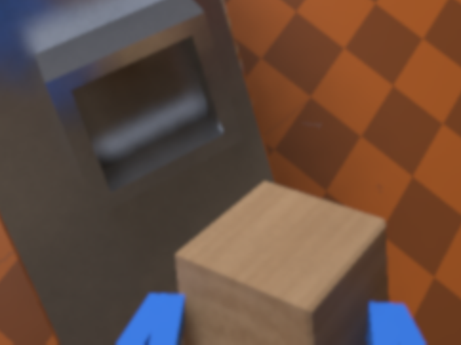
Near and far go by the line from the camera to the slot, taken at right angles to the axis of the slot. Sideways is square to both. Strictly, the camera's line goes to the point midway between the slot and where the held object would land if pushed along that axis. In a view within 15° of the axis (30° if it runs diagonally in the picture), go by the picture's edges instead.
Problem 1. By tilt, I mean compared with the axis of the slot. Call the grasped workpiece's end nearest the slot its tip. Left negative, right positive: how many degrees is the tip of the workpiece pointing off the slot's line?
-29°
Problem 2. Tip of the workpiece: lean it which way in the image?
Right
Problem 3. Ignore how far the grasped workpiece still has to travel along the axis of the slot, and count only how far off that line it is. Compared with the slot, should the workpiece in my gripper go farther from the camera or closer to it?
It should go closer to the camera.
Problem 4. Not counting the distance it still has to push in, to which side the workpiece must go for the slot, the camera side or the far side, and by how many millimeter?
To the camera side, 12.5 mm.
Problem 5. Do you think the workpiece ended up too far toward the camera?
No
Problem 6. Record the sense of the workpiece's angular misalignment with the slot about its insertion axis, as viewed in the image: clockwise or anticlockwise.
clockwise
